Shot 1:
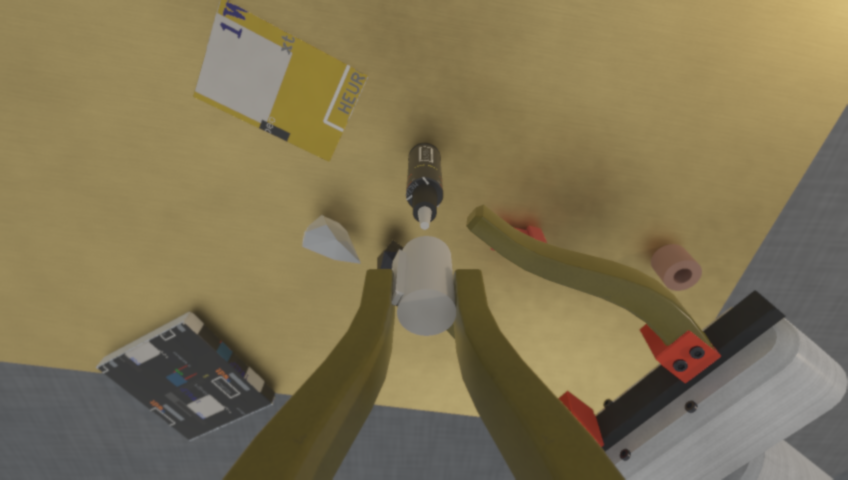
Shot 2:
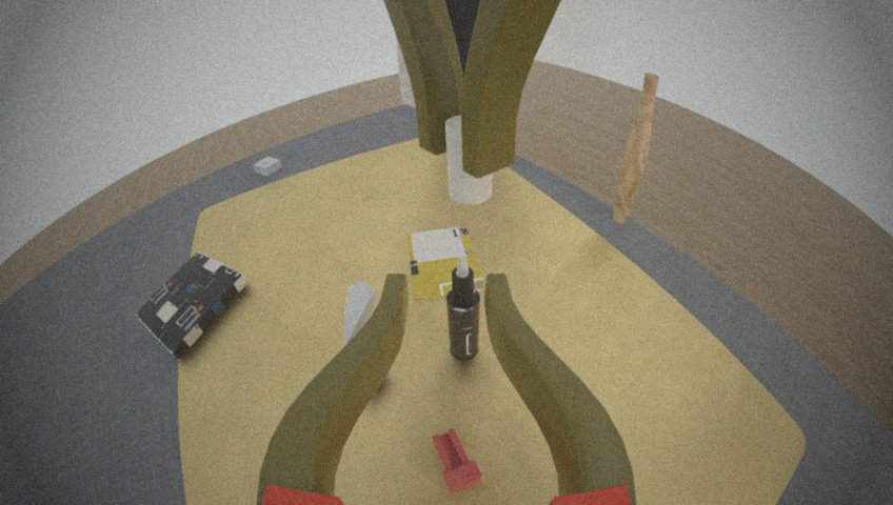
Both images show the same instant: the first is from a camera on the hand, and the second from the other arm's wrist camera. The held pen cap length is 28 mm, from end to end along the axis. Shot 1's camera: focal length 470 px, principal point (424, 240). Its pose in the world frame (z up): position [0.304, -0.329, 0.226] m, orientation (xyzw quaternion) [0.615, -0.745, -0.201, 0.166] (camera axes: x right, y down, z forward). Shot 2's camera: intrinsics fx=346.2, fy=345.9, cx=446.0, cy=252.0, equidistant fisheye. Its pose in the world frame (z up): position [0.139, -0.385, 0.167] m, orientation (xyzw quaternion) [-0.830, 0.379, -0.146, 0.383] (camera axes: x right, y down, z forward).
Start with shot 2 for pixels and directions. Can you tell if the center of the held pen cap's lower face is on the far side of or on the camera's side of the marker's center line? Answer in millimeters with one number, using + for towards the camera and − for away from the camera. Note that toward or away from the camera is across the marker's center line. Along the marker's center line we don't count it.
-2
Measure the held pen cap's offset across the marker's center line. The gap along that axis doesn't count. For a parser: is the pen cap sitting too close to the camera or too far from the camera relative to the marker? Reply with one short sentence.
It is too far from the camera.
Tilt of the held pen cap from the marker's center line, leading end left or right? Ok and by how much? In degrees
0°
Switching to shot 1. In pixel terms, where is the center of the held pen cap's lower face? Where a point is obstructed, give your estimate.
(426, 257)
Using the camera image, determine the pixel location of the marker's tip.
(424, 225)
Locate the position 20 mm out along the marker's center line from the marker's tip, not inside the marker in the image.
(424, 253)
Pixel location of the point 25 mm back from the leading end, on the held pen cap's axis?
(426, 305)
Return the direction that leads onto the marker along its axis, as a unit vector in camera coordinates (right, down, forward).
[0.00, -0.50, 0.86]
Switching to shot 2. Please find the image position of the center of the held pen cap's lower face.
(470, 193)
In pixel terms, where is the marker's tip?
(462, 255)
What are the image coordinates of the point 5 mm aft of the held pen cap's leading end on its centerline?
(470, 181)
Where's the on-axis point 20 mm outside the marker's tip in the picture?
(461, 216)
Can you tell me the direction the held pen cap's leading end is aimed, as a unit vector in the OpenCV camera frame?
[0.05, 0.75, 0.66]
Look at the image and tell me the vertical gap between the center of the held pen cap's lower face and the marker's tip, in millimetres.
29 mm
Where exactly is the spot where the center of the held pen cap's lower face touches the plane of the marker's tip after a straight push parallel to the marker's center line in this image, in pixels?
(470, 251)
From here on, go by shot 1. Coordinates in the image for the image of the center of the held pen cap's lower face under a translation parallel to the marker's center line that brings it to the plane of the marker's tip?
(425, 215)
